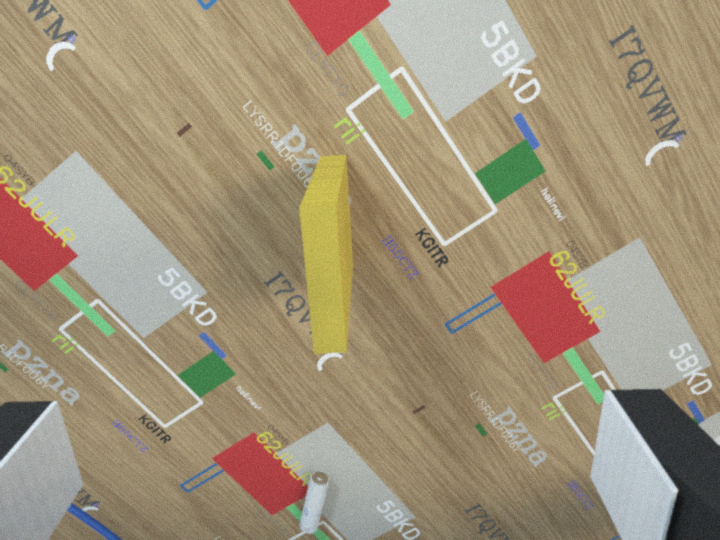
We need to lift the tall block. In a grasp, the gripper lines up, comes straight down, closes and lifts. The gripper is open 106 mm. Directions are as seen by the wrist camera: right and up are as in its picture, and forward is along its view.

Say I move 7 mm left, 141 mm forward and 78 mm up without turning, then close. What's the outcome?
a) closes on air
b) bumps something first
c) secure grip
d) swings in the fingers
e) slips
c

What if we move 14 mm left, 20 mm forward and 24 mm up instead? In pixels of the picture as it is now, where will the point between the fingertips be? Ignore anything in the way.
(274, 313)

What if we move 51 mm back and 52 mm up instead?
(305, 106)
